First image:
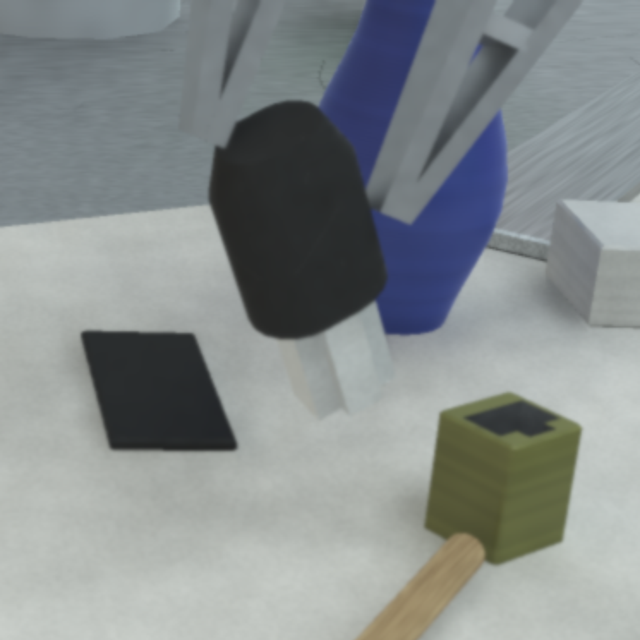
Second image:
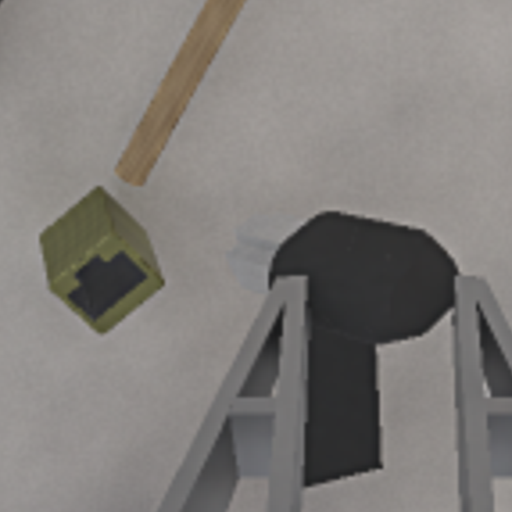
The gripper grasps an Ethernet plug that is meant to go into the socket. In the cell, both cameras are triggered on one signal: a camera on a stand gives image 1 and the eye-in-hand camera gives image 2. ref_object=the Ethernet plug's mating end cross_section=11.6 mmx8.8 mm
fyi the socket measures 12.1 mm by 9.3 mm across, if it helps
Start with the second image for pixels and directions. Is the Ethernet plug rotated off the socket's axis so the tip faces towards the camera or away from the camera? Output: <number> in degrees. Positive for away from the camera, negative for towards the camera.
+10

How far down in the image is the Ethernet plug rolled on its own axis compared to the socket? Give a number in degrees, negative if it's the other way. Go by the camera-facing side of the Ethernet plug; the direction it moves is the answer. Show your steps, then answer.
Across its tip, its midline runs from (231, 271) to (283, 228)
Matched to the socket, that would run from (236, 277) to (279, 221)
So it's rolled about 14° up in the image
Final answer: -14

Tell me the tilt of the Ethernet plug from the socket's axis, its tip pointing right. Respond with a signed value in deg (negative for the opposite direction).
-25
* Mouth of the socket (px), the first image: (511, 417)
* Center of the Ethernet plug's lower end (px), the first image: (345, 387)
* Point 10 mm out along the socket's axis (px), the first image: (522, 348)
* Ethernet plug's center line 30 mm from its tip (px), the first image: (289, 199)
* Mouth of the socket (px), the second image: (107, 286)
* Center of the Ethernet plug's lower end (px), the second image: (258, 249)
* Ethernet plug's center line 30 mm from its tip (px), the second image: (379, 281)
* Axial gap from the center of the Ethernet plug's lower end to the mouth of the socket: 5.7 mm
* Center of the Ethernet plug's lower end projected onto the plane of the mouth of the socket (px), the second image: (249, 232)
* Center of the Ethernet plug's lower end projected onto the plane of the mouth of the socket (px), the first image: (340, 428)

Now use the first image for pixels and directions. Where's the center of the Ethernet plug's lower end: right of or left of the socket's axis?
Left

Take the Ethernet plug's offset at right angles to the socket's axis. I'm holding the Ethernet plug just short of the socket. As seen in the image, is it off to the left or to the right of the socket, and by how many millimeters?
To the left, 22.0 mm
